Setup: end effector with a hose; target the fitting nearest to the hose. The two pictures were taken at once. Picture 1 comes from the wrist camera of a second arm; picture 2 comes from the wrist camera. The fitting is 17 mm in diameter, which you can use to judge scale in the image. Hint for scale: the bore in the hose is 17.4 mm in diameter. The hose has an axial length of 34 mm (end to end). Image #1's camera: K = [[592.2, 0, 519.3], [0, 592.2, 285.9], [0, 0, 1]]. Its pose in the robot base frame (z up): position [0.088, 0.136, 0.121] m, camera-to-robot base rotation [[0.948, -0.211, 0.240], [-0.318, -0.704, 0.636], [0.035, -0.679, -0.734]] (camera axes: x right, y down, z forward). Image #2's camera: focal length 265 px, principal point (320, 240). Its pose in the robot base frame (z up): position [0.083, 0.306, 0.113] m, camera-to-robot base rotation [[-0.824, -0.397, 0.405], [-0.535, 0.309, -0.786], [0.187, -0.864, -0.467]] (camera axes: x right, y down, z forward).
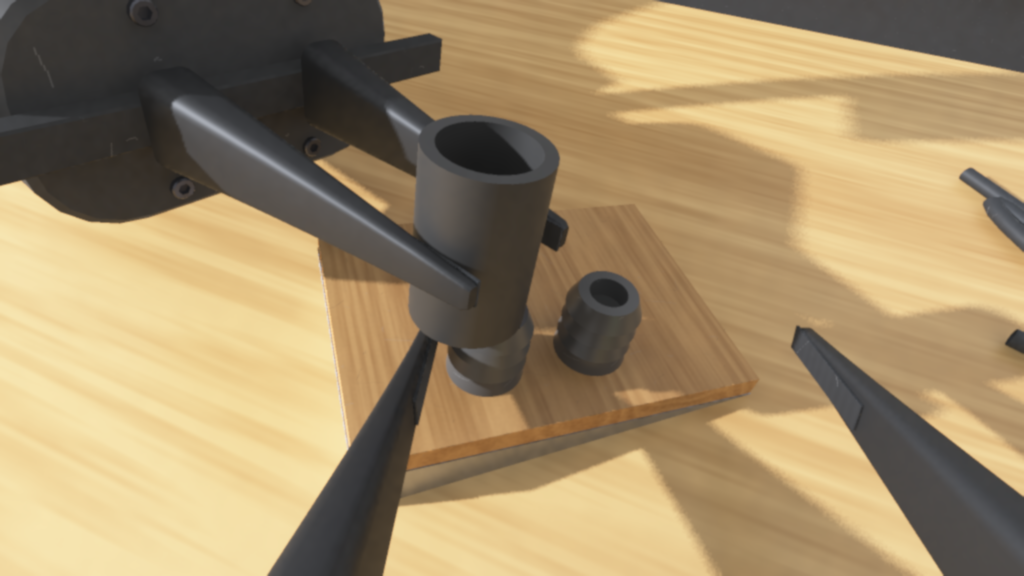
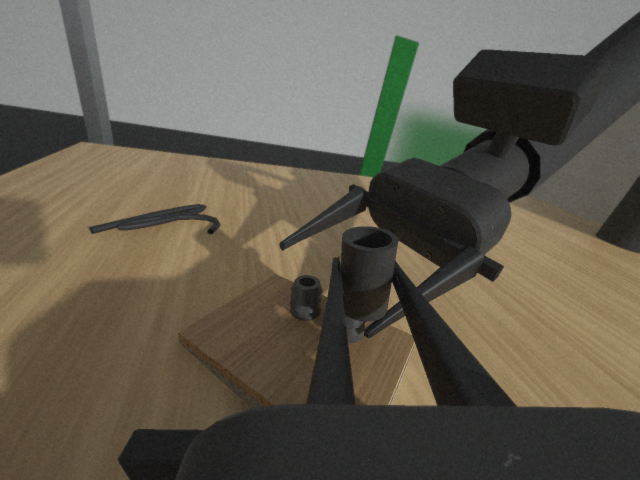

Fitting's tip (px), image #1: (495, 308)
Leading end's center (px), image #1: (466, 307)
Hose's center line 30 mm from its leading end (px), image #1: (486, 171)
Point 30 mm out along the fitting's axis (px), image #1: (519, 184)
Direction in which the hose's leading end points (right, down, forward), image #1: [-0.17, 0.76, 0.63]
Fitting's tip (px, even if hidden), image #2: (351, 301)
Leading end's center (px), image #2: (362, 304)
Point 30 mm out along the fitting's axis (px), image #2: (360, 243)
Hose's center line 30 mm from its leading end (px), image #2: (368, 247)
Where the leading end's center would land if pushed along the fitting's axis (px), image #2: (362, 306)
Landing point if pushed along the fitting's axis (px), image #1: (466, 311)
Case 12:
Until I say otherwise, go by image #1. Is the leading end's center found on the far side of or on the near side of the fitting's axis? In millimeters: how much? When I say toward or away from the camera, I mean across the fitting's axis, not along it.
Near side, 2.0 mm
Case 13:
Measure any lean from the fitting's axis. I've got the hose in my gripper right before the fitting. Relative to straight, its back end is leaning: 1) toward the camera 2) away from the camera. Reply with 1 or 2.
2
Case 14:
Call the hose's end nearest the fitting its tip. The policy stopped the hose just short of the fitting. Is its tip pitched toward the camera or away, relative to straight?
Its tip is pitched toward the camera.
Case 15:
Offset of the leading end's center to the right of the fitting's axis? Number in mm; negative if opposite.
-5.6
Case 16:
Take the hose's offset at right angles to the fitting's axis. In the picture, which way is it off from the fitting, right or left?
left
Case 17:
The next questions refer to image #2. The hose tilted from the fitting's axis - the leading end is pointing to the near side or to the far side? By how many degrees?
Far side, 3°
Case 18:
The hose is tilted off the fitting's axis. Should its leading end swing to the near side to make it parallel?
Yes
